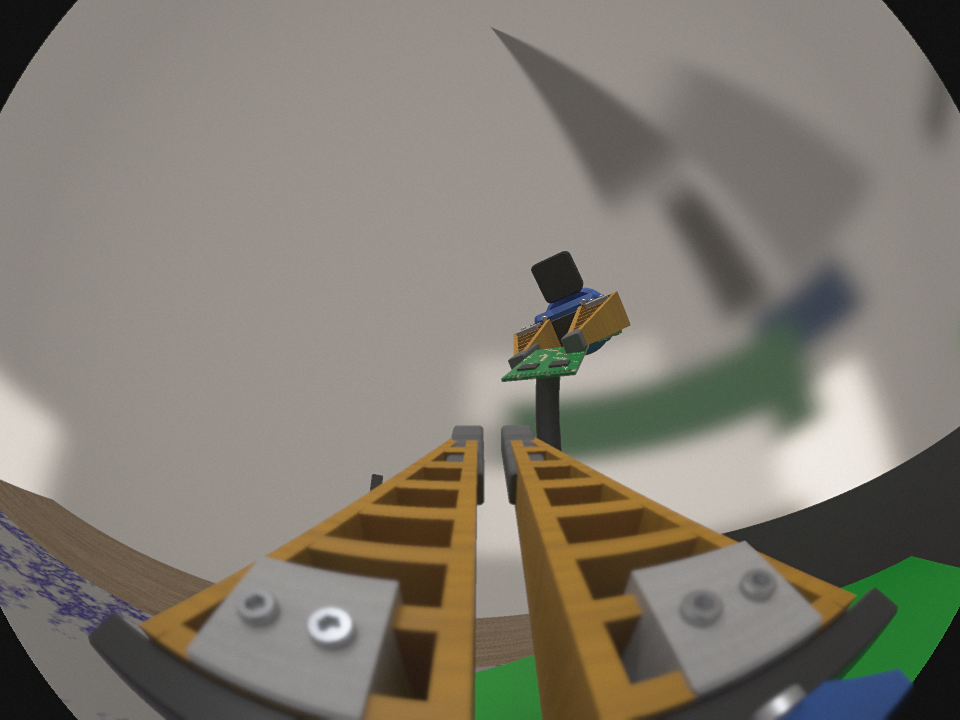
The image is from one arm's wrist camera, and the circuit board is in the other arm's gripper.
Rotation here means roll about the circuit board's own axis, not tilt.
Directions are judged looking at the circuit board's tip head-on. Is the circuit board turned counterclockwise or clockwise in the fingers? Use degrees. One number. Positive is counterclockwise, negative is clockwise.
-14
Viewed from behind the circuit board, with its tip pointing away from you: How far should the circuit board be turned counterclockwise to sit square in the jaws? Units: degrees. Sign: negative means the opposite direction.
-14
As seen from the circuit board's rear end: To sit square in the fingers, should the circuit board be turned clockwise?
Yes
